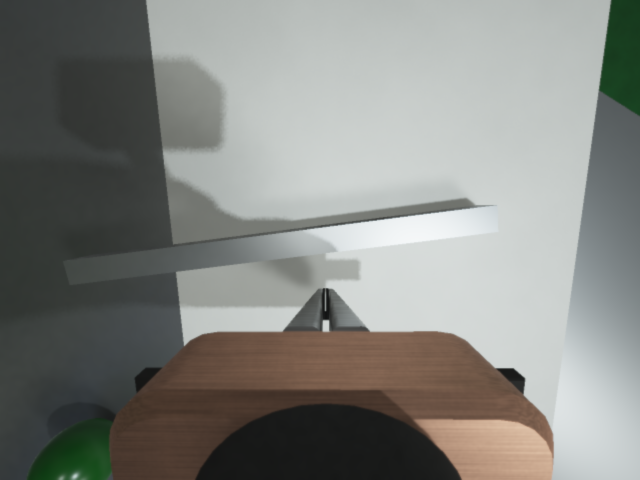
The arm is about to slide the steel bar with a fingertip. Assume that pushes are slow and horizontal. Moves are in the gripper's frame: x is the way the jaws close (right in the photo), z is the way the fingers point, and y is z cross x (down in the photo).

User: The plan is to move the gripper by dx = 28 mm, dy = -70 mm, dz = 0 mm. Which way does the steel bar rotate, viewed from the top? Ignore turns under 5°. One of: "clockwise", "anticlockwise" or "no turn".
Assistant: anticlockwise
